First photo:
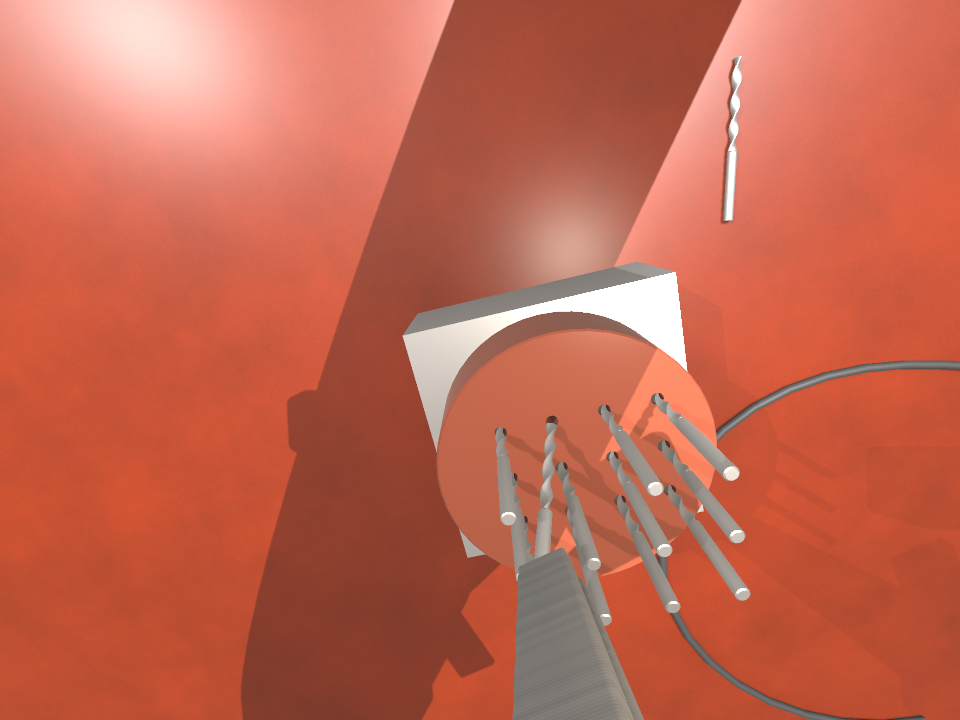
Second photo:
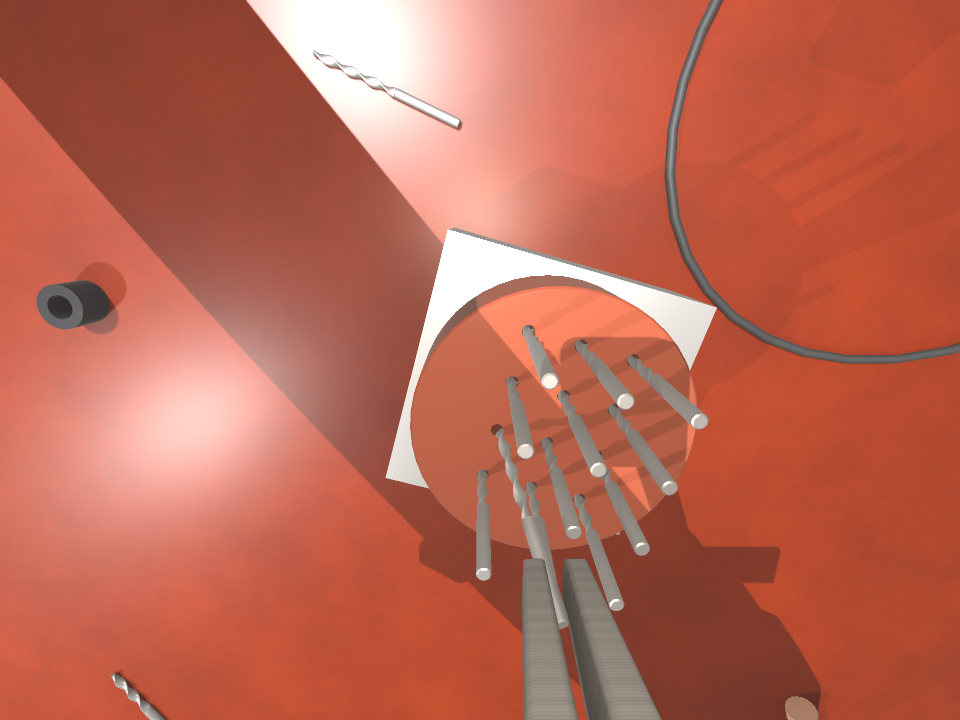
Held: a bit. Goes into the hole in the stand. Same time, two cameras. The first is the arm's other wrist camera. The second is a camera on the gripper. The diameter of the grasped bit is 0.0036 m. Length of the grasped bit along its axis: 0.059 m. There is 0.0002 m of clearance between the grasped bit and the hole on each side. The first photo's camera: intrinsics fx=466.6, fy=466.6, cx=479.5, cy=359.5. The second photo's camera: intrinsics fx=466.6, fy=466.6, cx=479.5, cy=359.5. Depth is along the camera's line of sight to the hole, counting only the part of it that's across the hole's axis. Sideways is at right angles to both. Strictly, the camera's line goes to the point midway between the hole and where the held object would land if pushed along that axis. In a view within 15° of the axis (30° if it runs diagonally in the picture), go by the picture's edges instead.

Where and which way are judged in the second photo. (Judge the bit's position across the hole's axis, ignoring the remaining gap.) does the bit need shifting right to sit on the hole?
no
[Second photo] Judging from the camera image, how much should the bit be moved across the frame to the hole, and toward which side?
1 mm toward the left
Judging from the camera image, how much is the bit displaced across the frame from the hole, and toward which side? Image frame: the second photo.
1 mm toward the right
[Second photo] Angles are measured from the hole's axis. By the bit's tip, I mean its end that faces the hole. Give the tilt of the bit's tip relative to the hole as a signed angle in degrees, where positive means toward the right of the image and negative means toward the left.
-9°
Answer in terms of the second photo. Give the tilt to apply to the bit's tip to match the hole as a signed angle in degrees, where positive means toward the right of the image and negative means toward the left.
+9°
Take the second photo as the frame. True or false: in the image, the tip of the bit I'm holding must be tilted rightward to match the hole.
True
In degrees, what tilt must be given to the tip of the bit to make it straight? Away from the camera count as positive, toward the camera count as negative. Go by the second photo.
+19°
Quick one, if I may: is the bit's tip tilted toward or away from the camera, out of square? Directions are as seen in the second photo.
Toward
